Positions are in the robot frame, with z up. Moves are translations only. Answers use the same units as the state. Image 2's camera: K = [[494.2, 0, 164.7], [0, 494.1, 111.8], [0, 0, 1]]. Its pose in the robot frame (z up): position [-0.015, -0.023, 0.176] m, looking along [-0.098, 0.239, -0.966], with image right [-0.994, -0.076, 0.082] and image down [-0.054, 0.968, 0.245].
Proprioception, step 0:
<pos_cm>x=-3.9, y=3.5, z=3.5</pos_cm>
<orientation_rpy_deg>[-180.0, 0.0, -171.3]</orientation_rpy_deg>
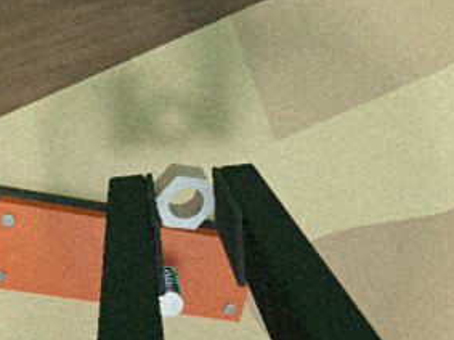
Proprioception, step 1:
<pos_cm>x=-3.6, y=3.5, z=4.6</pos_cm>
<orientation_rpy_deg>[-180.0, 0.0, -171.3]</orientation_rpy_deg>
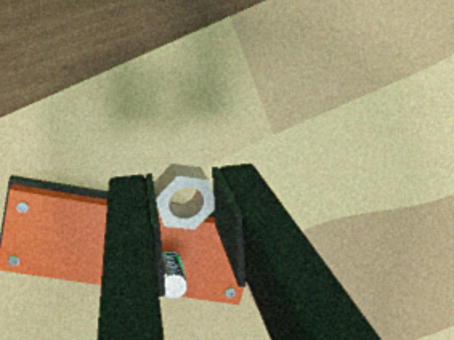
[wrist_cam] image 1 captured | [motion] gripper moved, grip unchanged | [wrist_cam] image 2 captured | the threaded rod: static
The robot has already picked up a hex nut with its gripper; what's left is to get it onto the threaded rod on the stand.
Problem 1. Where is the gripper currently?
x=-3.6, y=3.5, z=4.6
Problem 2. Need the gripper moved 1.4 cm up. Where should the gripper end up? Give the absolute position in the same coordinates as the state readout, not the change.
x=-3.6, y=3.5, z=6.0
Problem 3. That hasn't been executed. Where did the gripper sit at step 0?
x=-3.9, y=3.5, z=3.5
